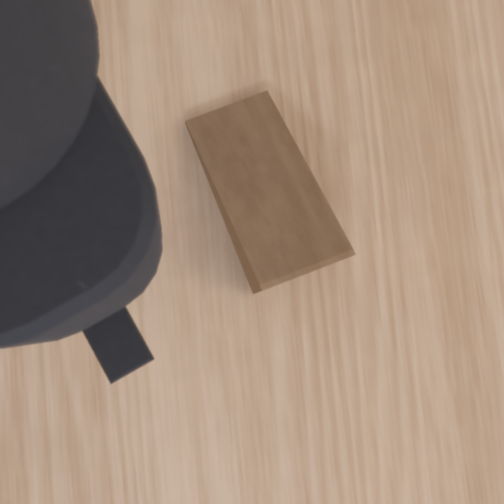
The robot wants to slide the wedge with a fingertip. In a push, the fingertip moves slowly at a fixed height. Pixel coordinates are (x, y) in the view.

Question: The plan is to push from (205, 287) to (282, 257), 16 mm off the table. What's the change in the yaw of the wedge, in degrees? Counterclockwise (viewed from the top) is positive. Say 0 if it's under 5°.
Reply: 23

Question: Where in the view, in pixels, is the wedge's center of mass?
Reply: (272, 210)

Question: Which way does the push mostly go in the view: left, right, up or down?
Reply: right
